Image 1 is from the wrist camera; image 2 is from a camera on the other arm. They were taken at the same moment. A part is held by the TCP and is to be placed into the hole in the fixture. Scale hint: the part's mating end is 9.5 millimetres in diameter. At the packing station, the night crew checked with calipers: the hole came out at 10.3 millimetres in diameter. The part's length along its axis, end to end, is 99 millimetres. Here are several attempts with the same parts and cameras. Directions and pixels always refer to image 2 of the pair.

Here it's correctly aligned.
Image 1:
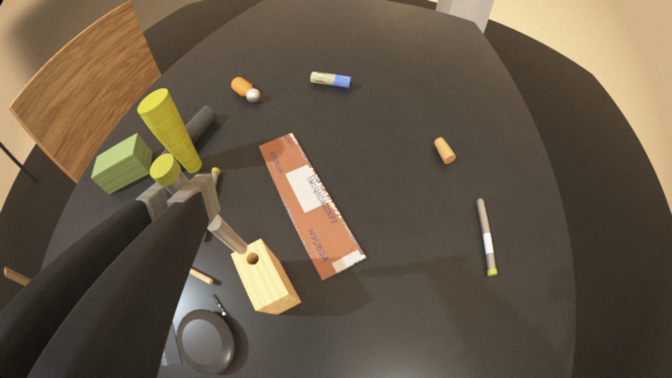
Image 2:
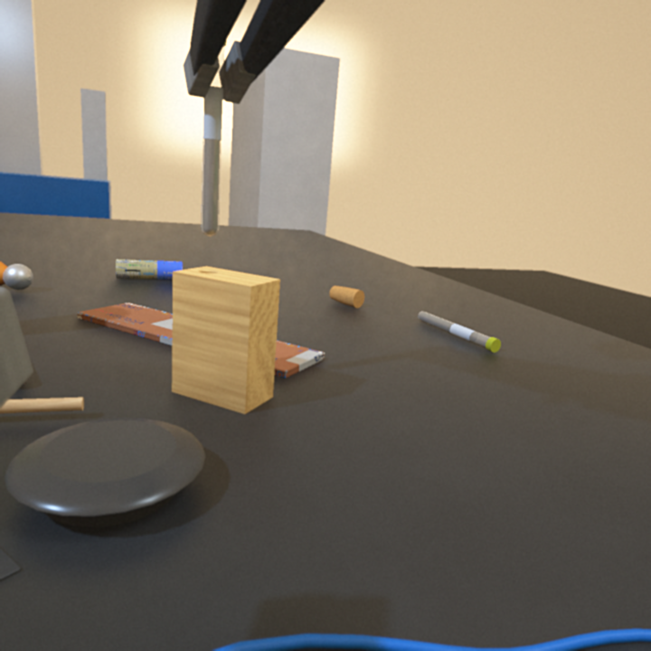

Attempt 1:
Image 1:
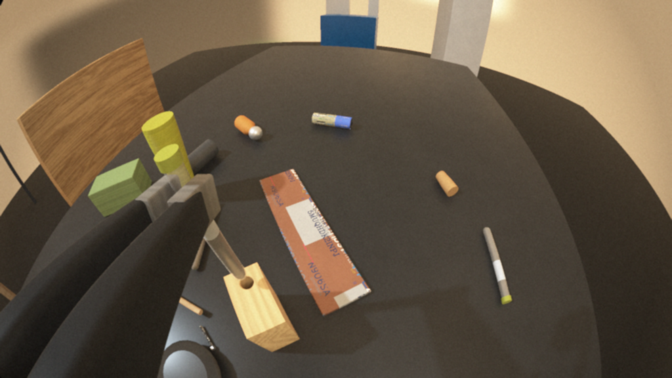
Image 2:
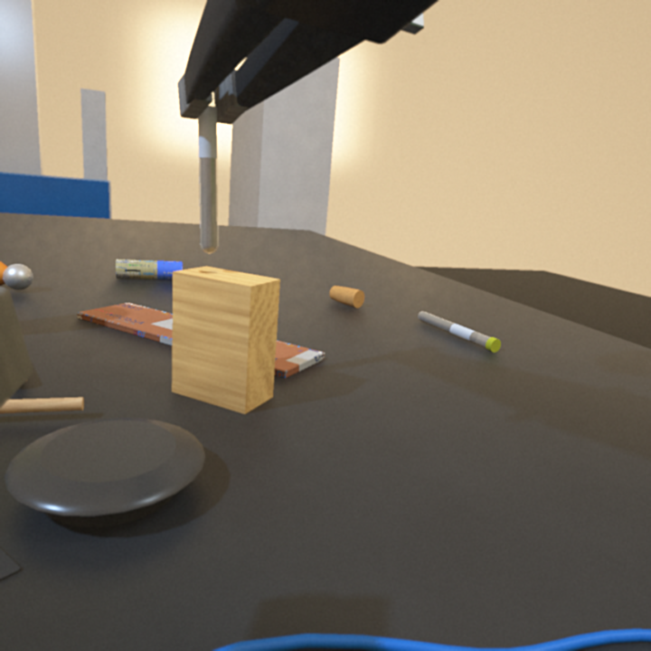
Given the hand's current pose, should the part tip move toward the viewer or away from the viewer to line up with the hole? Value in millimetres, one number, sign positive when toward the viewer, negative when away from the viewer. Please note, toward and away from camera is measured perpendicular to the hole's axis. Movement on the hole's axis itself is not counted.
0
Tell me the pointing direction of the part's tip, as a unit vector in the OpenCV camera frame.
[-0.04, 0.96, 0.26]

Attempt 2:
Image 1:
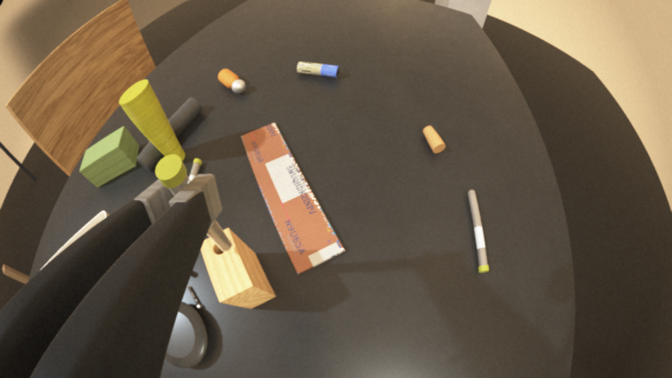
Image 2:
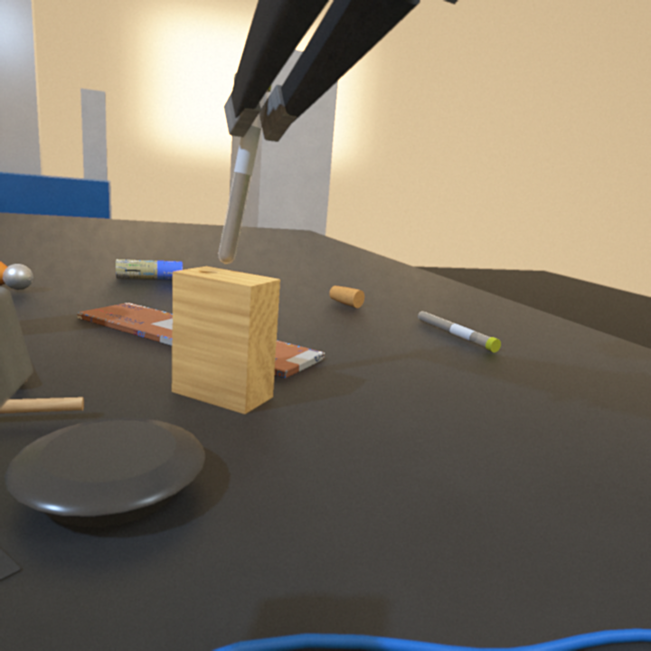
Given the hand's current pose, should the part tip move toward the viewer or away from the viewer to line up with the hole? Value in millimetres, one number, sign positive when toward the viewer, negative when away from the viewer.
+3
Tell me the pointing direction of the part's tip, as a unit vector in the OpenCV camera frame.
[-0.23, 0.96, 0.17]

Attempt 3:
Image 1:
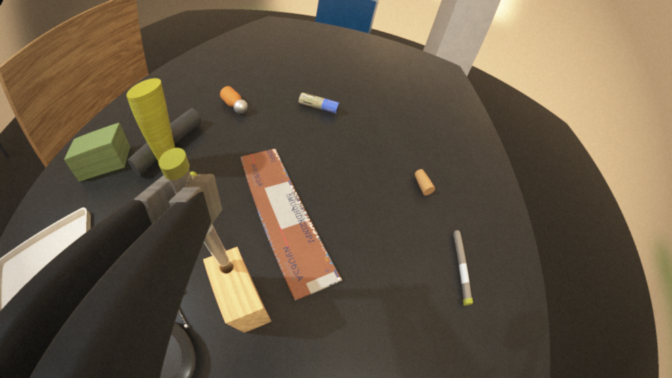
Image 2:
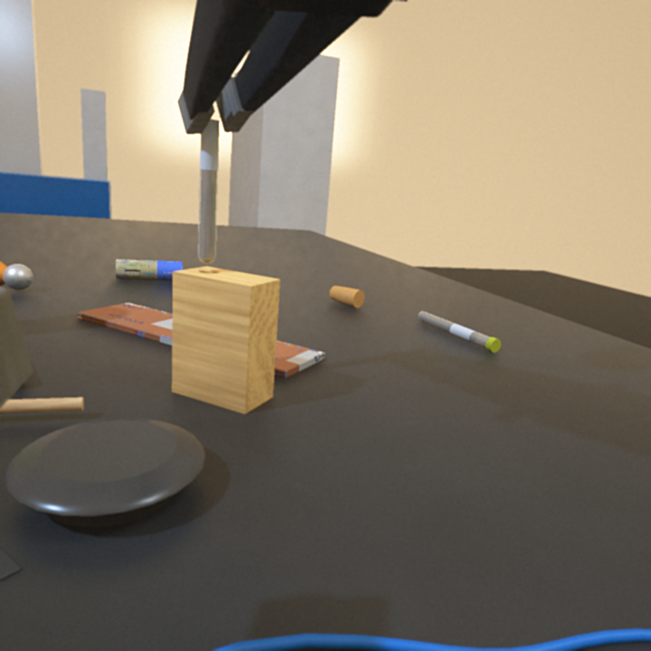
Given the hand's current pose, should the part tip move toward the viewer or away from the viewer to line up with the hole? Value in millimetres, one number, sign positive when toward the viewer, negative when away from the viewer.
+1
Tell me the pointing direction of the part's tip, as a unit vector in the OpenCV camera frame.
[-0.09, 0.96, 0.26]

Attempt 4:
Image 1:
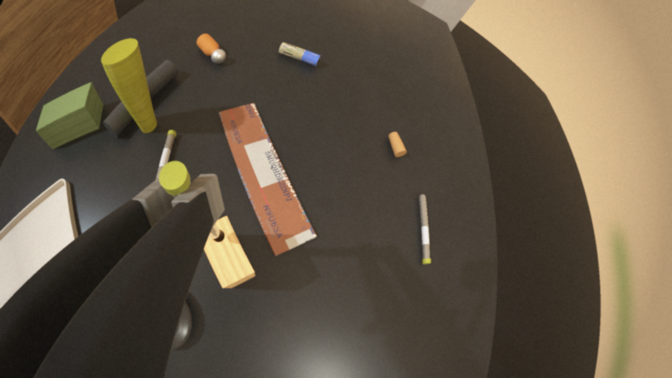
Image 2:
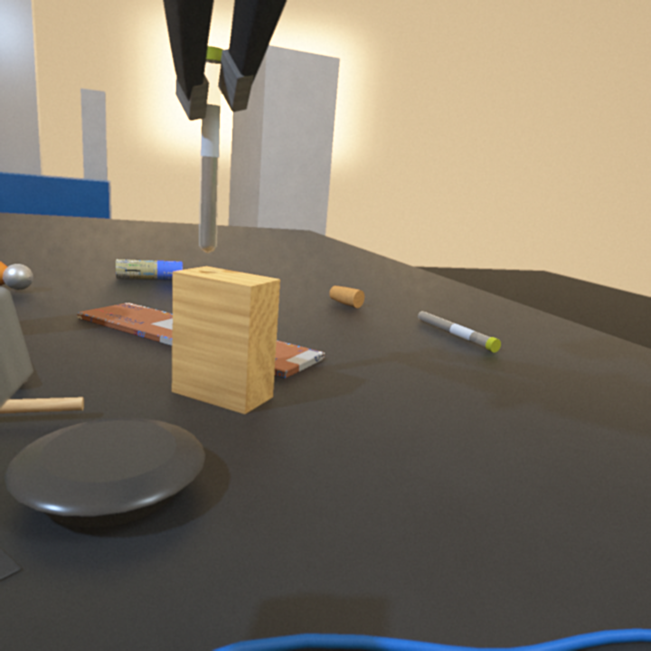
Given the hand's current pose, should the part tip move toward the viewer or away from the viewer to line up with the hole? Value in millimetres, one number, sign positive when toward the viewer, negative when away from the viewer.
-1
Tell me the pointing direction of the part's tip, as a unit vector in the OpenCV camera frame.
[-0.09, 0.96, 0.28]
